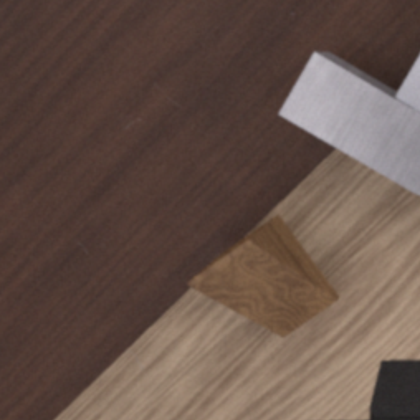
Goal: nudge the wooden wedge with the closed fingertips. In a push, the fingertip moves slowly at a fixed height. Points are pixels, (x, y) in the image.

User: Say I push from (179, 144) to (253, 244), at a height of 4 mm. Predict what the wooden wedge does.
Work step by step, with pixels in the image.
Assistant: In the image, it goes mostly down.
The center of mass is at (264, 273). Projected to the push's height, it's at (270, 266).
The push's line passes through the center of mass.
Pushing down, through the center of mass, slides it with almost no turn.
Answer: It slides along with almost no turn.
